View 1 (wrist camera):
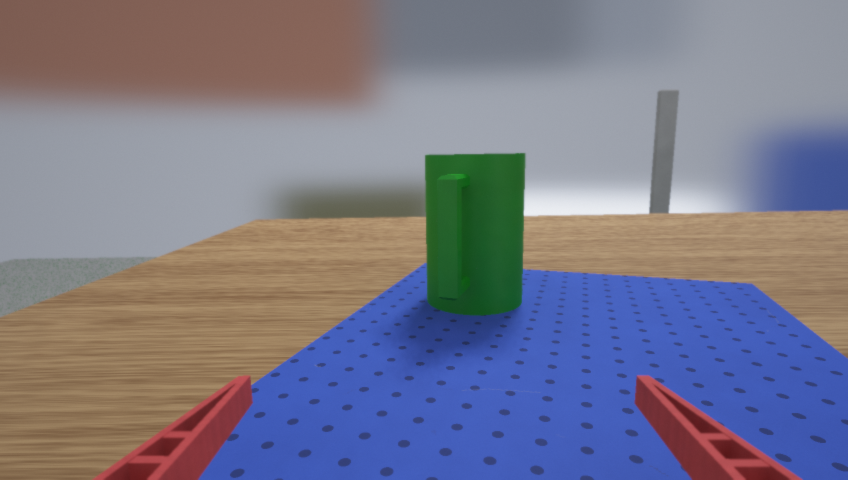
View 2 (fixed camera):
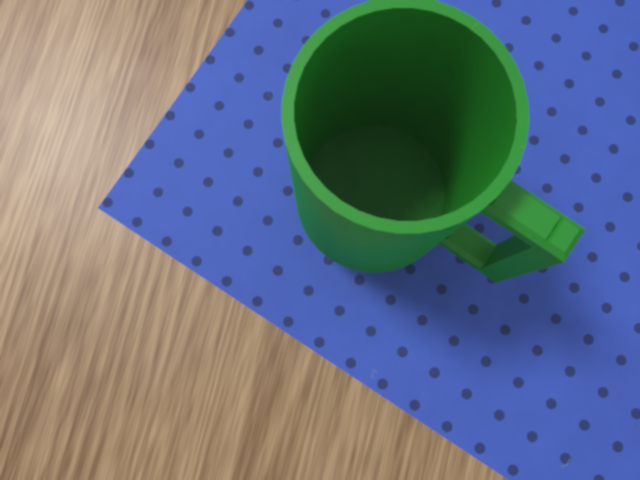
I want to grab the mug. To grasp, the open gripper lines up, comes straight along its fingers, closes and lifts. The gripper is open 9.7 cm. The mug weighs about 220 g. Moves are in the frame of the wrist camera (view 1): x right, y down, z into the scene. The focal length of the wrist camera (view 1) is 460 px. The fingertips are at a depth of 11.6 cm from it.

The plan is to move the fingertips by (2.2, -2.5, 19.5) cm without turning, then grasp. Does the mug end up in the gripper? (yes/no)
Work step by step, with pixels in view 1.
Open fingertips: (391, 259) and (535, 258)
Their height above the table: 3.5 cm
Way in: clear.
The fingers overlap it by 4.0 cm from their tips.
Width at the pads: 2.2 cm
Once gripped, the pads press on it head-on.
Weight: about 220 g
Center of mass: (471, 238)
The pads can hold that.
Answer: yes

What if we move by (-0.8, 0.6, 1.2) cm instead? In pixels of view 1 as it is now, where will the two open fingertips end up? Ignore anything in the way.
(240, 397) and (587, 397)

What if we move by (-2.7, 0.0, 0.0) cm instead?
(146, 388) and (527, 388)

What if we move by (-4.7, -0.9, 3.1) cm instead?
(139, 329) and (440, 328)

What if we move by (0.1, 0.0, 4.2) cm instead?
(300, 350) and (582, 349)

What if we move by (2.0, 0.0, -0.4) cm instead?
(325, 394) and (725, 395)
